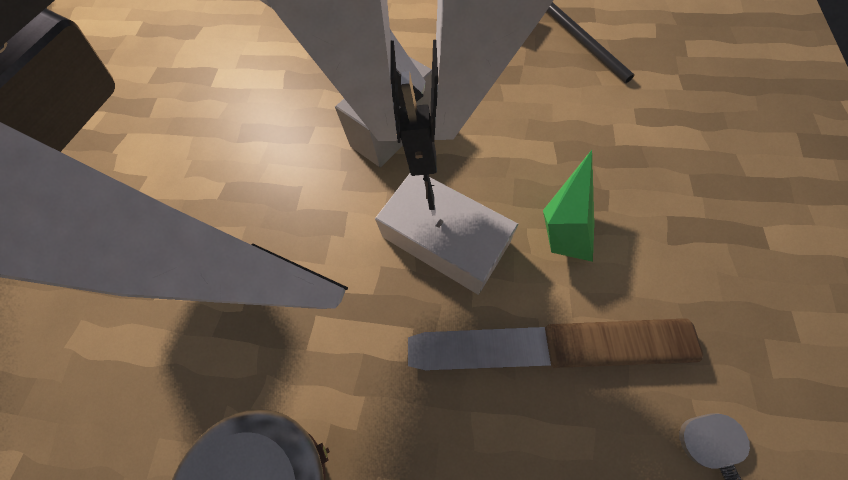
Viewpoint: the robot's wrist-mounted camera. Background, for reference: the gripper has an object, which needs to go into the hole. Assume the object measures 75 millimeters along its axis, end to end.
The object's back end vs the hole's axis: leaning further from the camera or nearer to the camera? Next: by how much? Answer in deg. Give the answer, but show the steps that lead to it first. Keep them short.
If it were straight, the object would be seen about 27° from end-on
It's seen about 34° from end-on
Its back end leans 34 - 27 = 7° further from the camera, so its leading end points nearer to the camera
So: further, 7 degrees
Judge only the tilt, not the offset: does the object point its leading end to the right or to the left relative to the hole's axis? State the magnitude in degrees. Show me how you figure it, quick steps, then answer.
Leading end at (433, 212)
50 mm back along its center line: (418, 137)
If it were straight, that would be at (429, 148)
The difference has a component of 11.2 px to the left
At about 2.76 px/mm, that's 11.2 / 2.76 = 4.1 mm
Its back end leans asin(4.1 / 50) = 5° that way, so its leading end points to the right
So: right, 5 degrees
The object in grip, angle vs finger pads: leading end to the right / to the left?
right
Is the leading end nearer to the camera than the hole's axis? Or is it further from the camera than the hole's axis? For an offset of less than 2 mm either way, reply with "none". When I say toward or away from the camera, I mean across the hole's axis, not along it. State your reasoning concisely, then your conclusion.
Leading end at (433, 212), hole at (439, 223)
Gap along the axis ≈ 5.4 mm
Pushed straight in, it lands at (434, 217)
Its miss has a component of 6.5 px further from the camera
Scale that way ≈ 1.79 px/mm
Offset = 6.5 / 1.79 = 3.6 mm
So: further
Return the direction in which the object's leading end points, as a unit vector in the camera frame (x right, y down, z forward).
[0.14, 0.48, 0.87]
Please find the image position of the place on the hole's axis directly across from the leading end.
(439, 218)
